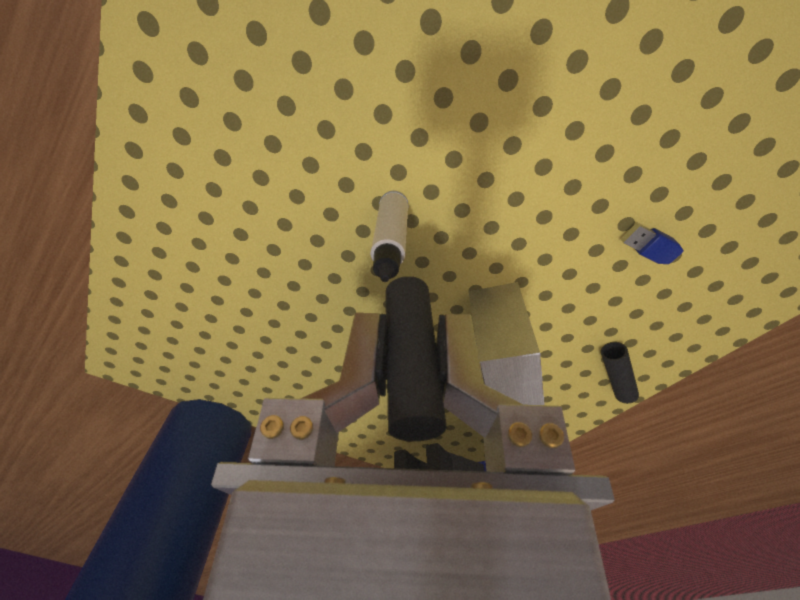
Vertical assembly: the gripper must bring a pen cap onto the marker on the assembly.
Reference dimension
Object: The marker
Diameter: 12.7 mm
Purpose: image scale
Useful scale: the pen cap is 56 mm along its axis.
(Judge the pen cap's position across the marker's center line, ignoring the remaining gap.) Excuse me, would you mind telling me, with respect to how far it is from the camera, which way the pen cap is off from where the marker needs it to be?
Too near the camera

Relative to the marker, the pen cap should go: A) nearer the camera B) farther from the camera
B

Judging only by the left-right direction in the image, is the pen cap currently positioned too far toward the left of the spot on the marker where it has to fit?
No

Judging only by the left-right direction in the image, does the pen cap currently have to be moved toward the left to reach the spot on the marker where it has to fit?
Yes

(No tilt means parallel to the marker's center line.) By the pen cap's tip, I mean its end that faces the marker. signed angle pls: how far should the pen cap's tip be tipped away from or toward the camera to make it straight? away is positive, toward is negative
+6°

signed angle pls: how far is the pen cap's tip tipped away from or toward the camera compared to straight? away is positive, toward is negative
-6°

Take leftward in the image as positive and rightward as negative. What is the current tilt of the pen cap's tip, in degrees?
5°

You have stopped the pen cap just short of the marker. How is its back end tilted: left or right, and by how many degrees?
Right, 5°
